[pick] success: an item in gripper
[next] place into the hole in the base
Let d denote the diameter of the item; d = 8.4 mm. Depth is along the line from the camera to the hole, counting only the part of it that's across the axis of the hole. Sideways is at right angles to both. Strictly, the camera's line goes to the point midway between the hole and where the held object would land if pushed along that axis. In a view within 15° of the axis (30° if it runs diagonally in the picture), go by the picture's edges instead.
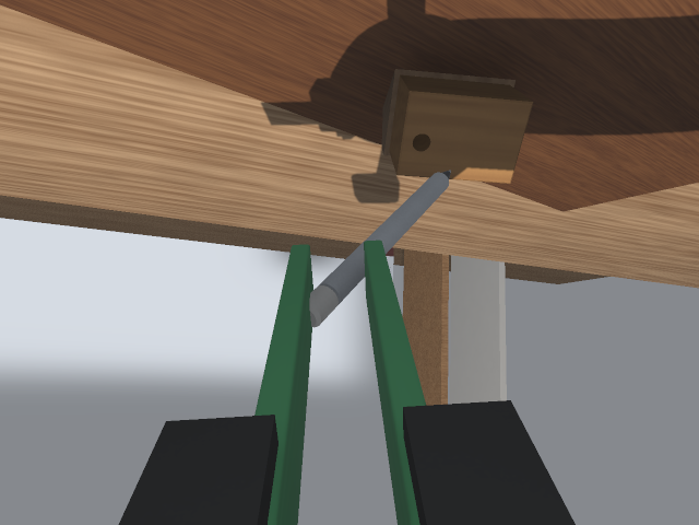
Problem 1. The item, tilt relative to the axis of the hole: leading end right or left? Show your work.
Leading end at (450, 170)
50 mm back along its center line: (402, 219)
If it were straight, that would be at (479, 222)
The difference has a component of 66.9 px left
At about 2.78 px/mm, that's 66.9 / 2.78 = 24.1 mm
Its rear end leans asin(24.1 / 50) = 29° that way, so its leading end points right
So: right

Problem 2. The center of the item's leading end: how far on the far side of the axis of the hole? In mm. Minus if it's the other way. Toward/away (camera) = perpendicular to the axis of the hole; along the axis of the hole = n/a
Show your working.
Leading end at (450, 170), hole at (421, 142)
Gap along the axis ≈ 28.4 mm
Pushed straight in, it lands at (438, 149)
Its miss has a component of 14.4 px away from the camera
Scale that way ≈ 1.91 px/mm
Offset = 14.4 / 1.91 = 7.5 mm
So: +7.5

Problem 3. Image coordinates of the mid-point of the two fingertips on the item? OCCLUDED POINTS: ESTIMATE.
(338, 270)

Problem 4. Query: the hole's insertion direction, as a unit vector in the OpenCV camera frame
[-0.04, -0.52, 0.85]
